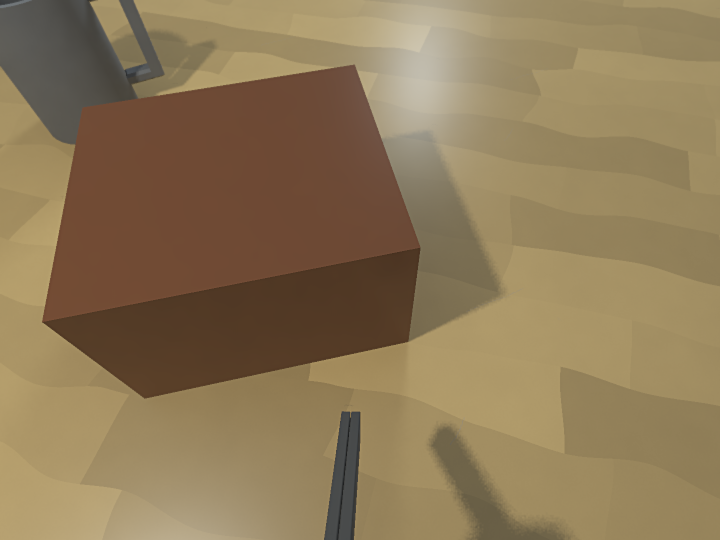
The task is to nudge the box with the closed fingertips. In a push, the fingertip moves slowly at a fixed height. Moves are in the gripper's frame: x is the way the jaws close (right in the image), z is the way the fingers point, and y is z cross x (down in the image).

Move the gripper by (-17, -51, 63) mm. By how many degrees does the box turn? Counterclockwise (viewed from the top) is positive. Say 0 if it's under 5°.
10

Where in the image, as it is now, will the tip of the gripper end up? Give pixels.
(319, 241)

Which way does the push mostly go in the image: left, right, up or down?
up

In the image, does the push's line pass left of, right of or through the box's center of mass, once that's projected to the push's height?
Right of it

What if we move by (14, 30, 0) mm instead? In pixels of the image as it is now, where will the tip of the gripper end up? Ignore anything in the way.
(389, 492)

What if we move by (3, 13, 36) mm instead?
(363, 398)

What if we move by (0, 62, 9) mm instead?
(354, 537)
